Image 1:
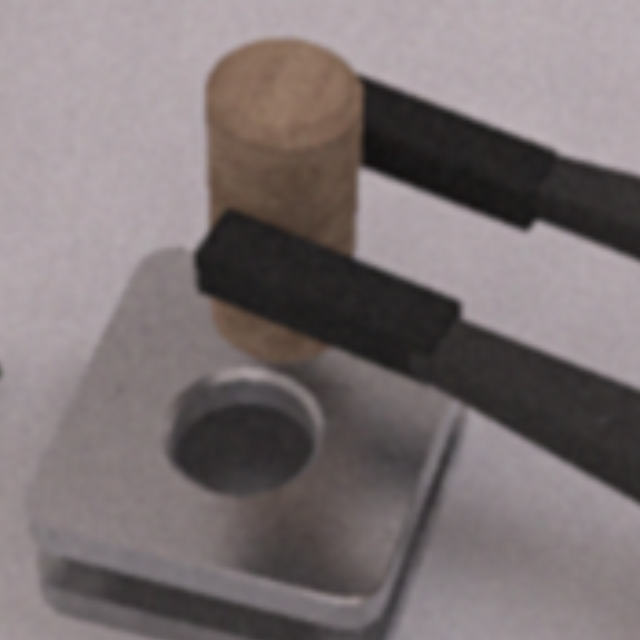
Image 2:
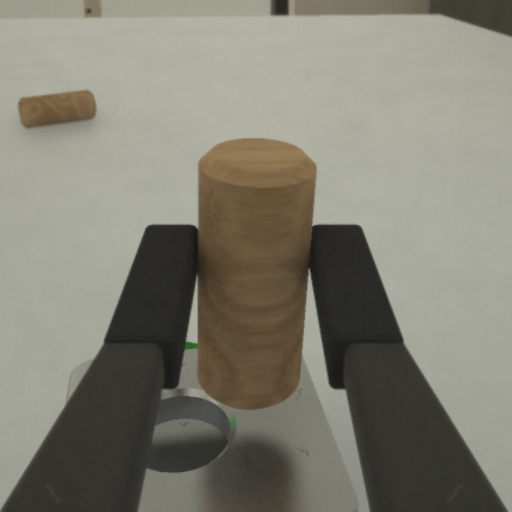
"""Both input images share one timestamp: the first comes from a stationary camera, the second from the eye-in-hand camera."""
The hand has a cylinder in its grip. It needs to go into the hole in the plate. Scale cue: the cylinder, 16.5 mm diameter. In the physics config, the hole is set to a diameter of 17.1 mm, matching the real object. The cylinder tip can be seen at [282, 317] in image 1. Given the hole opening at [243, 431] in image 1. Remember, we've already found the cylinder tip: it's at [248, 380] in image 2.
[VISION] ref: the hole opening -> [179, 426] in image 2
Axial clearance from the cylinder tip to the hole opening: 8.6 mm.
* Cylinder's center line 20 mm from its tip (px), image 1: [283, 202]
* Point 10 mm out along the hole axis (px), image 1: [240, 381]
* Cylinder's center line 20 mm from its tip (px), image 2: [253, 272]
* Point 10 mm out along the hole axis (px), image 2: [176, 377]
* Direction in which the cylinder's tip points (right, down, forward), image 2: [-0.04, 0.93, 0.37]
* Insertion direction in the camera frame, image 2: [0.00, 0.94, 0.35]
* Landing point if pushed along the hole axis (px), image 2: [248, 423]
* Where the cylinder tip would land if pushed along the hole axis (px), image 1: [284, 361]

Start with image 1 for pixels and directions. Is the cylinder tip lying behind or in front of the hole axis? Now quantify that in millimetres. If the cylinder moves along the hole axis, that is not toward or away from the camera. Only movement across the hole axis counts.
Behind, 10 mm

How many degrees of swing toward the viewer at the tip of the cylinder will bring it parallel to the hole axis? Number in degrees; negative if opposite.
-1

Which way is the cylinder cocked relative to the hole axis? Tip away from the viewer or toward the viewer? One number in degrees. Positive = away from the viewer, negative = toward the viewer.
-1

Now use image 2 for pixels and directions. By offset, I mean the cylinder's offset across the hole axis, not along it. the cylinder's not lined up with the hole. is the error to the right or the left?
to the right

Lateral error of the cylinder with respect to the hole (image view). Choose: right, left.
Right

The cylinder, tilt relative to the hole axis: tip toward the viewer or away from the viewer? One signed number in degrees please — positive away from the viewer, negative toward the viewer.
1
